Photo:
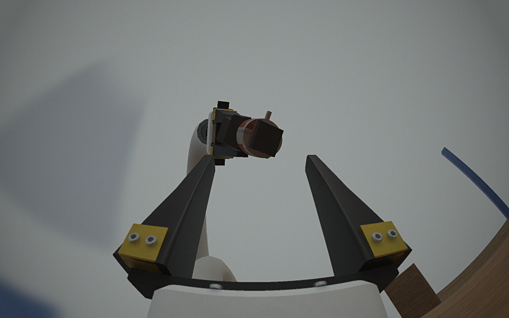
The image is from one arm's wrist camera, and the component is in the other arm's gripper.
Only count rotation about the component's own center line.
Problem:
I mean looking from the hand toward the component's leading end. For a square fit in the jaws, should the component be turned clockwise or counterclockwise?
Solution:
clockwise
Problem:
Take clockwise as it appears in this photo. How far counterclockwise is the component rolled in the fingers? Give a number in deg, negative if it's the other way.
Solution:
-17
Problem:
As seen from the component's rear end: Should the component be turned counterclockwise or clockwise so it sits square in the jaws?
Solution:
clockwise
